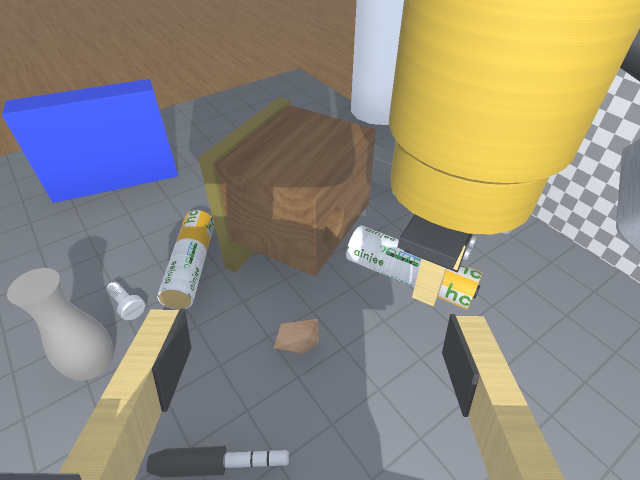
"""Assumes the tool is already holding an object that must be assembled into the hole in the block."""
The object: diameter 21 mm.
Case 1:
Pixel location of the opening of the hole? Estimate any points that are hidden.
(333,226)
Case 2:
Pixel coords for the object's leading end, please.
(354,242)
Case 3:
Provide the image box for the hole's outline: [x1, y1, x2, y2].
[324, 208, 342, 244]
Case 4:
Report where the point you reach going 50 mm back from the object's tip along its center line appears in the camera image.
(438,276)
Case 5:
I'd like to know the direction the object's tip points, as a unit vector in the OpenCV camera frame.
[-0.87, -0.36, 0.34]
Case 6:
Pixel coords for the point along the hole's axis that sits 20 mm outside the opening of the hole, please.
(365,238)
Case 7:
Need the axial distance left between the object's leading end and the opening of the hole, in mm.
14 mm
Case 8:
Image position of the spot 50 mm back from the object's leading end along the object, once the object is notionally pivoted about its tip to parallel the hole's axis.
(438,274)
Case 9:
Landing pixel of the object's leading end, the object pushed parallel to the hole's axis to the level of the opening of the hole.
(333,234)
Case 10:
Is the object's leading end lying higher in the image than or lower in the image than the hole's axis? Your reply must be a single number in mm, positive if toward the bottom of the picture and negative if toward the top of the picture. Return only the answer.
4
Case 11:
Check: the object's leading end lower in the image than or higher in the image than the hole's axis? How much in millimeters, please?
lower, 4 mm
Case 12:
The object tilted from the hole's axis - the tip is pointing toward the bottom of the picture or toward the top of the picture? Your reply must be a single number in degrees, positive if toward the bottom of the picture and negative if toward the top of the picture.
-1
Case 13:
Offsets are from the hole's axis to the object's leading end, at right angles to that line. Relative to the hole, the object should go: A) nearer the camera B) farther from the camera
A
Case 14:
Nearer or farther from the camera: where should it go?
nearer
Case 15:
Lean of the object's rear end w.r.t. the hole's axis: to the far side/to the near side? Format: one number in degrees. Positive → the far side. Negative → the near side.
0
